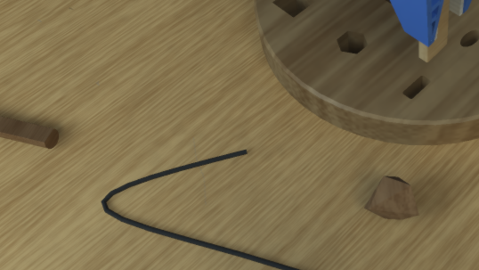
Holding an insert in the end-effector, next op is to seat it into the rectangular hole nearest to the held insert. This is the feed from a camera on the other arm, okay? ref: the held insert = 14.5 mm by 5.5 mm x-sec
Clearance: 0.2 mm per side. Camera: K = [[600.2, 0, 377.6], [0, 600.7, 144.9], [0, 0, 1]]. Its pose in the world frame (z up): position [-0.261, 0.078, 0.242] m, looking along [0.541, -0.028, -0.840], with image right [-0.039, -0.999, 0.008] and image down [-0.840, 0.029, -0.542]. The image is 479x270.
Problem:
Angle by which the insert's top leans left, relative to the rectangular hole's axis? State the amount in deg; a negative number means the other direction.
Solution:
3.6

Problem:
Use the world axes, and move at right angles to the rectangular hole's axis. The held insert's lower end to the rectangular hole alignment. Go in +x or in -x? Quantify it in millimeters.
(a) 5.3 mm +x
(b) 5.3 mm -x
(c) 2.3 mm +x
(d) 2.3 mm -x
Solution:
b

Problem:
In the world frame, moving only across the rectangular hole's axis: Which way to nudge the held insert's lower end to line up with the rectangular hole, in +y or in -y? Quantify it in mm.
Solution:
+y, 6.6 mm

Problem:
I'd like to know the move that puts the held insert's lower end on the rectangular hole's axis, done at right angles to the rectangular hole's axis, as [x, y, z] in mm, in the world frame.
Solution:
[-5.3, 6.6, 0.0]

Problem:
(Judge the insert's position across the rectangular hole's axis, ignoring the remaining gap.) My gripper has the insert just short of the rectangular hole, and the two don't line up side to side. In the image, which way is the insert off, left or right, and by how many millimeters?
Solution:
Right, 5.6 mm

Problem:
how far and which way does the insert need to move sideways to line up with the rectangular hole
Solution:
5.6 mm left

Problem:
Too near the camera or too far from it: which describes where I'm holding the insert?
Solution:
Too far from it.

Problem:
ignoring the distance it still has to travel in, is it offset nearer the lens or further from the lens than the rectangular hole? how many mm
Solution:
further from the lens, 6.3 mm

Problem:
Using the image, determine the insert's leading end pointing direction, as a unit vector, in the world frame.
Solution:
[0.07, -0.08, -0.99]

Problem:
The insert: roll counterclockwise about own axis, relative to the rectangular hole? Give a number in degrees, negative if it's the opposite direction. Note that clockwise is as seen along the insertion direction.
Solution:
0.0
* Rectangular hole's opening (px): [416, 87]
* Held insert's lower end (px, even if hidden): [433, 50]
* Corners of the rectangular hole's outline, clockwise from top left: [401, 92], [422, 74], [431, 81], [411, 99]
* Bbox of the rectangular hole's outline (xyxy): [401, 74, 431, 99]
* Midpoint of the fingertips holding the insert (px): [436, 20]
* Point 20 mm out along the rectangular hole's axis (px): [419, 59]
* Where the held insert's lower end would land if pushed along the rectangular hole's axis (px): [429, 77]
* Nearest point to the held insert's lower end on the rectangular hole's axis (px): [419, 59]
